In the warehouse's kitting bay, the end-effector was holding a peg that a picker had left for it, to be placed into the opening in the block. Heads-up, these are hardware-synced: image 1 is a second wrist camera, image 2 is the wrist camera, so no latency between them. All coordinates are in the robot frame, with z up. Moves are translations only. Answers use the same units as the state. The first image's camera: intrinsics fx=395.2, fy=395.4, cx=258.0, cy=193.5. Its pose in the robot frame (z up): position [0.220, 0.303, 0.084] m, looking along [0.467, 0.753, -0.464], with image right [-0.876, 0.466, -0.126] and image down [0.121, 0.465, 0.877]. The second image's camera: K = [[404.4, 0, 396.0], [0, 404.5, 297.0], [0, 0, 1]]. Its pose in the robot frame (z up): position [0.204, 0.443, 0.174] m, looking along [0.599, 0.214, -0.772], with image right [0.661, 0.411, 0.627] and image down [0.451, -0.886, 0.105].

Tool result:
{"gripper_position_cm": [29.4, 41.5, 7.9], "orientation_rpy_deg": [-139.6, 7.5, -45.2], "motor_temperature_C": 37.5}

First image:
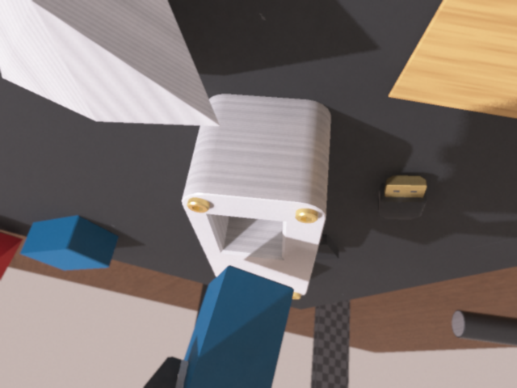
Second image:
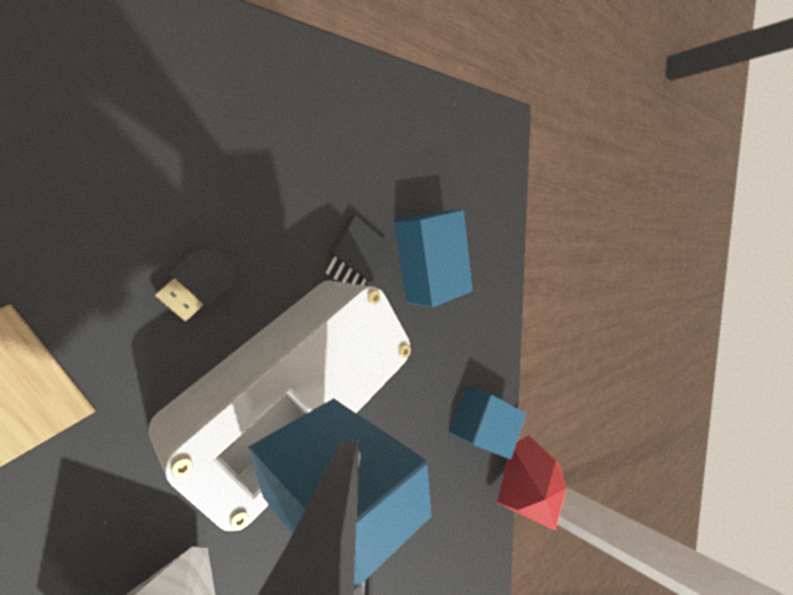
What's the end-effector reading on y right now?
41.5
